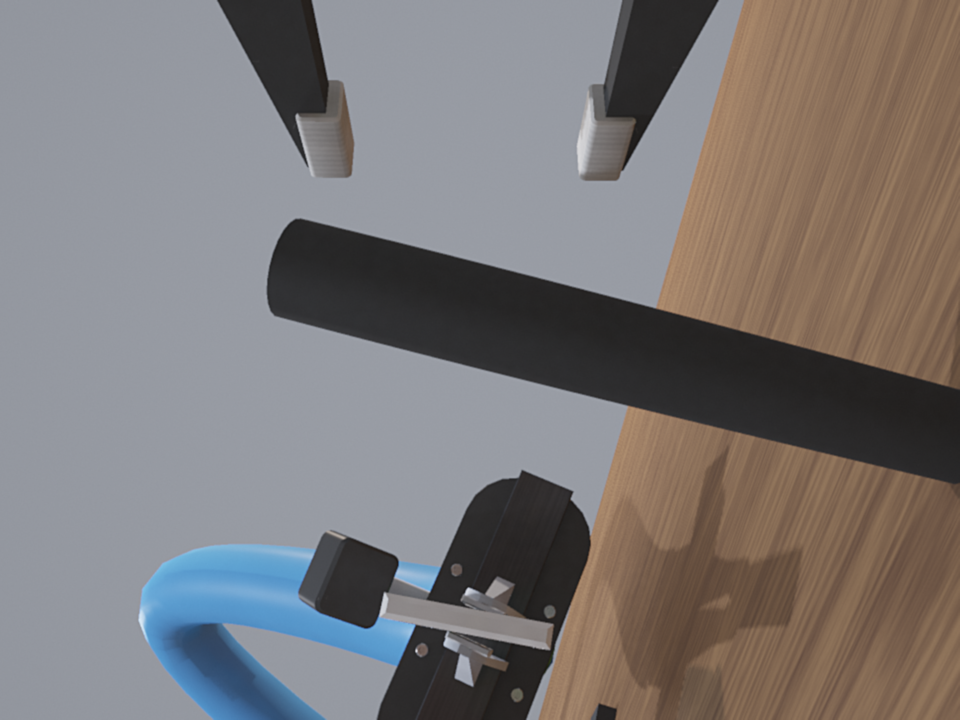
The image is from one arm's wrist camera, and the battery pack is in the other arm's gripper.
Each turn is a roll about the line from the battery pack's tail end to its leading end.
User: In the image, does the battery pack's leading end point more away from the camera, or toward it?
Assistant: toward

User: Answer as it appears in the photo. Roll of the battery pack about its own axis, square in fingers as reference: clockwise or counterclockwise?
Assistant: counterclockwise
